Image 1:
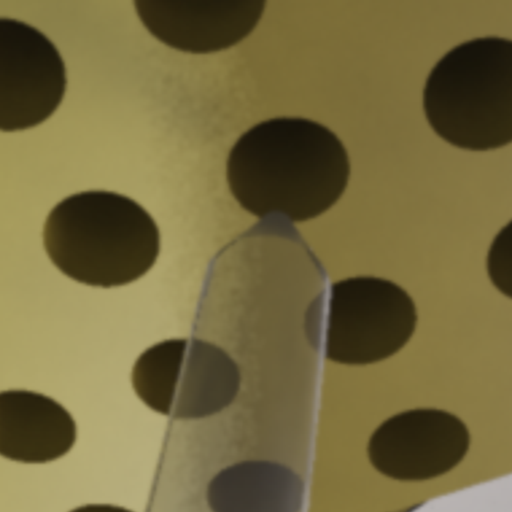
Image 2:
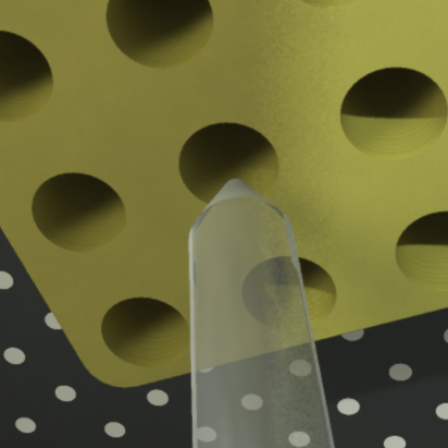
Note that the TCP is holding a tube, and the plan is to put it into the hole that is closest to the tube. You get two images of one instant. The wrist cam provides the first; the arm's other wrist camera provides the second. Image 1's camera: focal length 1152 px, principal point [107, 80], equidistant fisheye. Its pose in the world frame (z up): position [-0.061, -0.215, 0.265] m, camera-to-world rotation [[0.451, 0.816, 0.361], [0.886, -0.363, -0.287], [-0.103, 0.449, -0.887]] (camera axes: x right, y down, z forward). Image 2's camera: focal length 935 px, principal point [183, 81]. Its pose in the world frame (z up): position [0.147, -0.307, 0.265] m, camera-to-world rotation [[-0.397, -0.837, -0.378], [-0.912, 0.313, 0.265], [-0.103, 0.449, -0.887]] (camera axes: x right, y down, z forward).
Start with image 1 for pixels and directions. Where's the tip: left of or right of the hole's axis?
left
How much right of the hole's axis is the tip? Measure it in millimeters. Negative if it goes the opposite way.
-3
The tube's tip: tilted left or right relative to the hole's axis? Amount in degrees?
right, 6°
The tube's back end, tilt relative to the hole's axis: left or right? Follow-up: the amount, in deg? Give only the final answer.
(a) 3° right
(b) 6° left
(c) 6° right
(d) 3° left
b
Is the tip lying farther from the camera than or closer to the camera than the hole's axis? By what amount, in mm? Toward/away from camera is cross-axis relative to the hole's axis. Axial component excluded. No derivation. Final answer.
farther, 3 mm
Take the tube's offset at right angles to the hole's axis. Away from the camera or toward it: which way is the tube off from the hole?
away
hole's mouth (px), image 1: [287, 171]
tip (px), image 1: [276, 223]
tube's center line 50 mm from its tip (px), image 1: [244, 417]
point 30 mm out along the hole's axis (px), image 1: [293, 265]
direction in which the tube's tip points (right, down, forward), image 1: [0.21, -0.45, 0.87]
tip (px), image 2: [235, 189]
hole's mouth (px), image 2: [228, 166]
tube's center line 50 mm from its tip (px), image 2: [252, 350]
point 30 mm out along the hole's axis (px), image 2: [219, 244]
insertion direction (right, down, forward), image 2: [0.10, -0.45, 0.89]
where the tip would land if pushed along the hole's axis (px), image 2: [239, 156]
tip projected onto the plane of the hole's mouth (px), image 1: [275, 183]
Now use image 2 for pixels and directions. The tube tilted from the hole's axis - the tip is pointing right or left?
left
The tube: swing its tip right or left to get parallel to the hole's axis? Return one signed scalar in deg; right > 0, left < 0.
6
